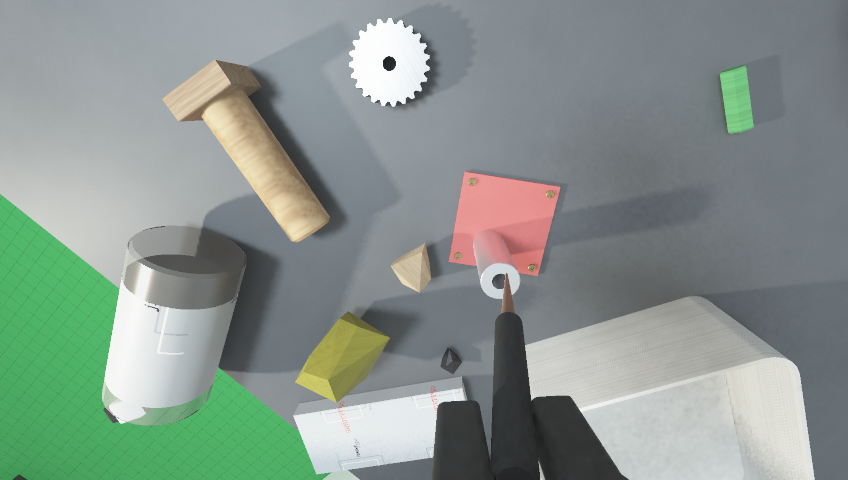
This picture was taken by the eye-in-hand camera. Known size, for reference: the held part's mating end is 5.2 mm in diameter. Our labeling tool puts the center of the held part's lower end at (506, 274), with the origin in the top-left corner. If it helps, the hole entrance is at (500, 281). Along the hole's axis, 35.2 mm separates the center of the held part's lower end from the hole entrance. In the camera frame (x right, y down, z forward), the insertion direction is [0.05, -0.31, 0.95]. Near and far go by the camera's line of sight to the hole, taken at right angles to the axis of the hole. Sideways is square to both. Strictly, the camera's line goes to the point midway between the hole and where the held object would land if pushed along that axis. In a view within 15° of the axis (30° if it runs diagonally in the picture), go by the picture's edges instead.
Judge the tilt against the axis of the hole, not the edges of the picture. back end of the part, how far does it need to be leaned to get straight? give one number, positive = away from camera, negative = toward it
+6°
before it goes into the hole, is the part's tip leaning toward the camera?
no
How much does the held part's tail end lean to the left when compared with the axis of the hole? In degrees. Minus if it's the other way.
6
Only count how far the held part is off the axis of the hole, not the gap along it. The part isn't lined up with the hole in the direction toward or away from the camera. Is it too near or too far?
Too near
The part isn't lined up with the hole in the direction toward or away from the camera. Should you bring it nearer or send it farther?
Farther
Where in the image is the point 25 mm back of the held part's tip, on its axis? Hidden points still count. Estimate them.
(507, 296)
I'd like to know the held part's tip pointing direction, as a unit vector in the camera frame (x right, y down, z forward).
[0.18, -0.24, 0.95]
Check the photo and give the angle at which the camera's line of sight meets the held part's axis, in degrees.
19°
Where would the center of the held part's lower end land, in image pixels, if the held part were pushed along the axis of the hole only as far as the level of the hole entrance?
(496, 247)
